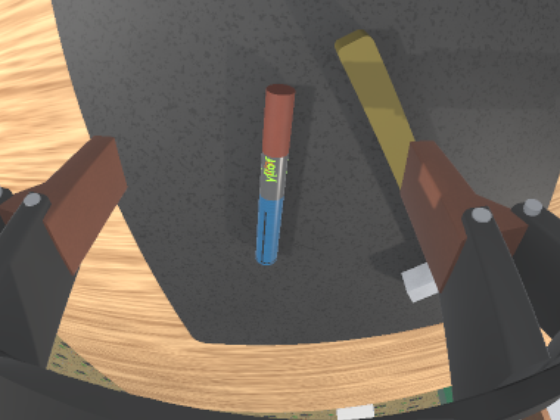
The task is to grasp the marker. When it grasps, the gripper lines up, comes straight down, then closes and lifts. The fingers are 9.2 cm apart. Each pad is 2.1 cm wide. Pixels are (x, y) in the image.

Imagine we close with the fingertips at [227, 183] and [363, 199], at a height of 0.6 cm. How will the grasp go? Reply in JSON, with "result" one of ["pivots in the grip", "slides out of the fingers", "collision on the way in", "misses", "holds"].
{"result": "holds"}
